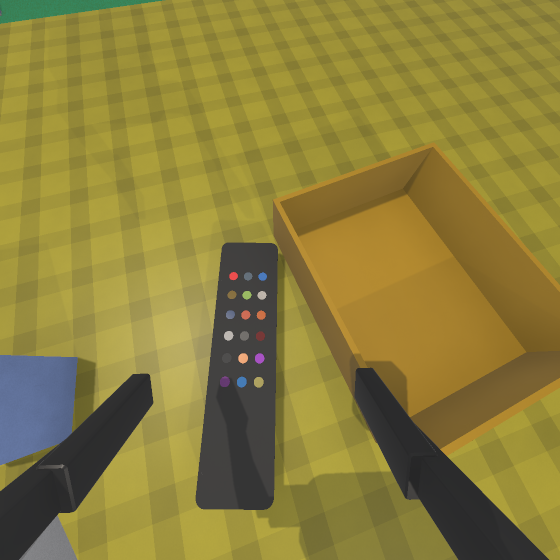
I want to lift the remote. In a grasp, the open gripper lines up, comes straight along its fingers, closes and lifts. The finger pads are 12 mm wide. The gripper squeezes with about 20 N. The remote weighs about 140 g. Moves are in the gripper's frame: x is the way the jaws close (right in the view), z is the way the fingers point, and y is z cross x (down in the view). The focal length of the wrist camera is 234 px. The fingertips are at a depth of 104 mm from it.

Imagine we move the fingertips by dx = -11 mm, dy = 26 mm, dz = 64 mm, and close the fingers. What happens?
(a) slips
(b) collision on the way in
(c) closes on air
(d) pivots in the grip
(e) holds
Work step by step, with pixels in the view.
Open fingertips: (185, 365) and (308, 362)
Their height above the table: 18 mm
Way in: clear.
The fingers overlap it by 5 mm from their tips.
Width at the pads: 48 mm
Once gripped, the pads press on it head-on.
Weight: about 140 g
Center of mass: (245, 353)
The pads can hold that.
Answer: e
